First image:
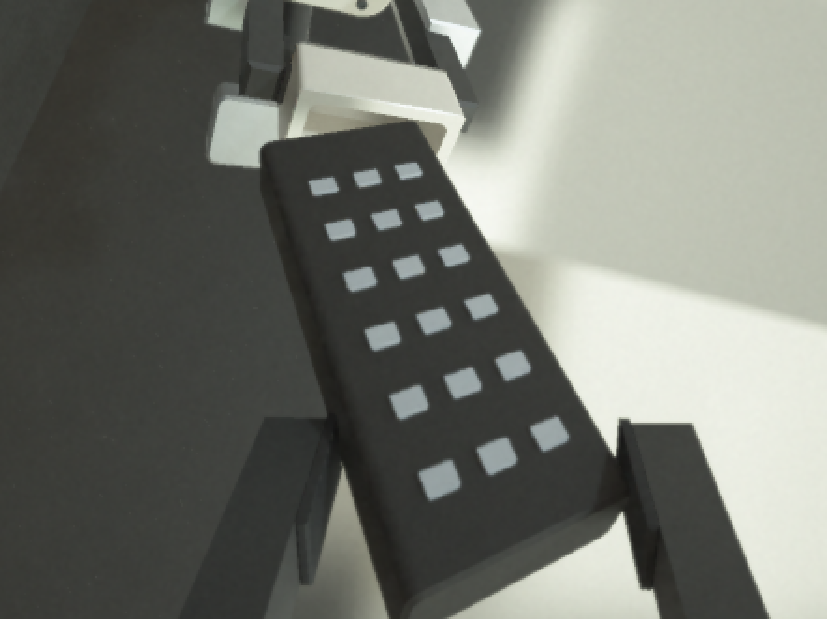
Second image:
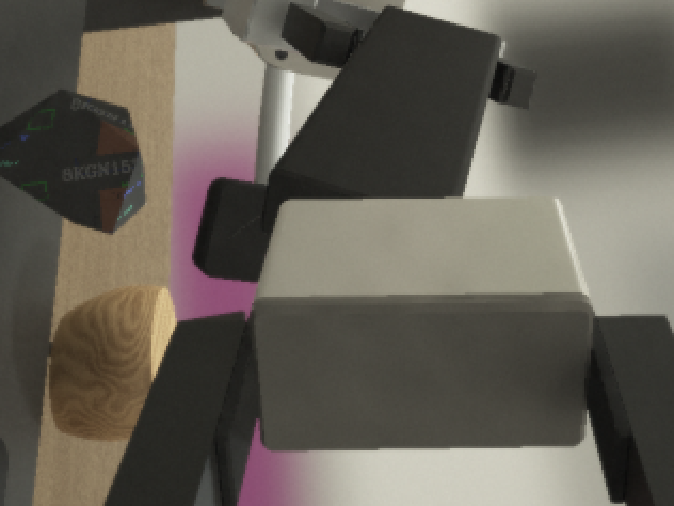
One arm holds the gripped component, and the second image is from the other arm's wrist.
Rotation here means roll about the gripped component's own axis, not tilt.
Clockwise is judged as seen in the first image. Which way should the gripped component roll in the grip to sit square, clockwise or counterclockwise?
Counterclockwise

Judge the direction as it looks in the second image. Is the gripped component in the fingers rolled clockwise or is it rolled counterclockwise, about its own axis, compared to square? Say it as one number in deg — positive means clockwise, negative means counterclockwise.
-11
